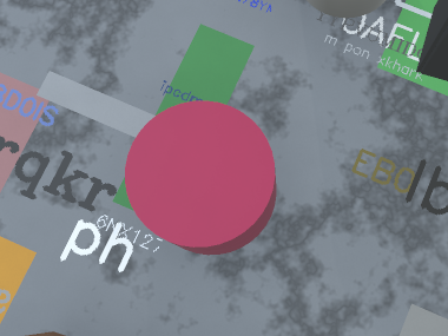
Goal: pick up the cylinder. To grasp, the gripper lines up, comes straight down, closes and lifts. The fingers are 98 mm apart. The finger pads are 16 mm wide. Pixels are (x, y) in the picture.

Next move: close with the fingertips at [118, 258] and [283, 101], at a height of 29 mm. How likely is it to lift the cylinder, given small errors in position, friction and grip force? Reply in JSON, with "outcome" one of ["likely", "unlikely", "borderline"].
{"outcome": "likely"}
